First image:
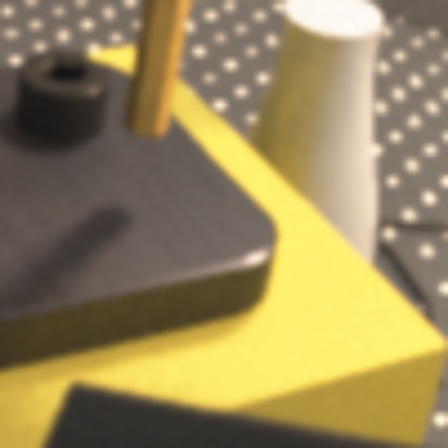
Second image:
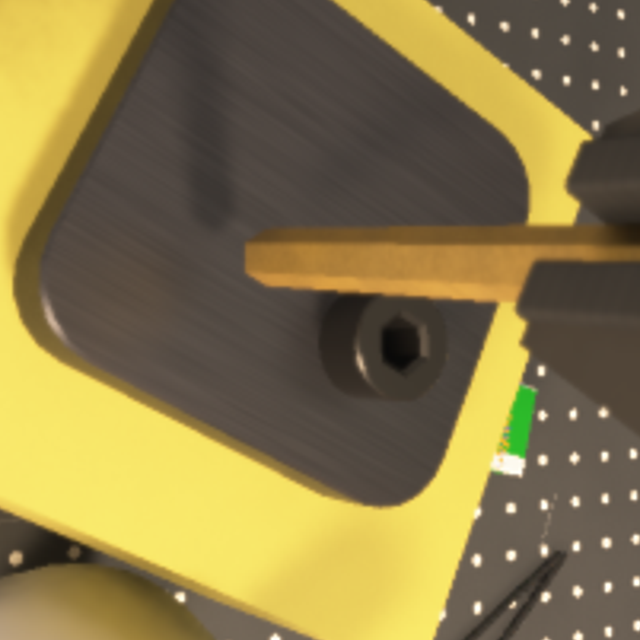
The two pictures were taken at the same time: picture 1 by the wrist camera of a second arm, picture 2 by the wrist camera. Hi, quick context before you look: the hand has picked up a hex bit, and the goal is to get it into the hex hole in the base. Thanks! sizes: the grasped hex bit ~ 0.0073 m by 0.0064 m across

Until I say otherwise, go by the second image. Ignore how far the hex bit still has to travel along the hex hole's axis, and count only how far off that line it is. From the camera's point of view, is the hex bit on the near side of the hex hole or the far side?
The near side.

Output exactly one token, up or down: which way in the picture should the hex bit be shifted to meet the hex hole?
down

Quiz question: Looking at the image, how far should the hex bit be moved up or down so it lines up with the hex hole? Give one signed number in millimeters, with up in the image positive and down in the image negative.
-12.8 mm

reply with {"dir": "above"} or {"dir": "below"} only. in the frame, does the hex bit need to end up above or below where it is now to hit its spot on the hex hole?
{"dir": "below"}

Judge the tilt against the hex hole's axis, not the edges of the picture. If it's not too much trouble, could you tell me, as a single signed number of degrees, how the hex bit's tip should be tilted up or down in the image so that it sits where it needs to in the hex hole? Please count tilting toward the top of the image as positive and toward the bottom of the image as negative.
-5°

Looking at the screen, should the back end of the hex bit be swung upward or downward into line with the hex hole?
upward
